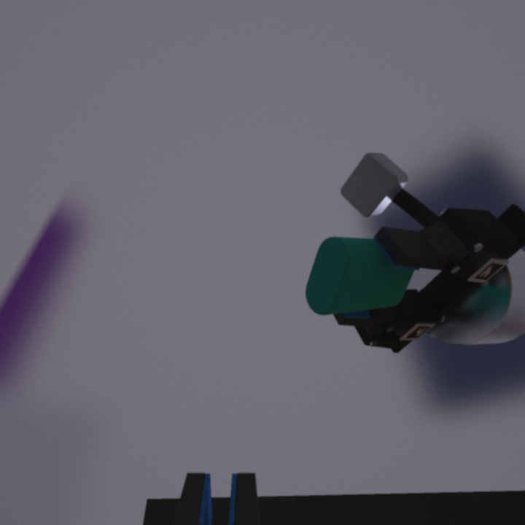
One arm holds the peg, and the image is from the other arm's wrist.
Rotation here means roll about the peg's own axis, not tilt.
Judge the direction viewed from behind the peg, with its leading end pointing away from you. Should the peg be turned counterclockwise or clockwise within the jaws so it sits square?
counterclockwise
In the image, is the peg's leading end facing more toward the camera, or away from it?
toward
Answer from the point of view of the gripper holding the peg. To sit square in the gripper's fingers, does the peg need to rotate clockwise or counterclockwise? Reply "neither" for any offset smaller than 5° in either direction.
counterclockwise
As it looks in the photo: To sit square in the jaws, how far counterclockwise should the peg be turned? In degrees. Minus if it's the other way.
-22
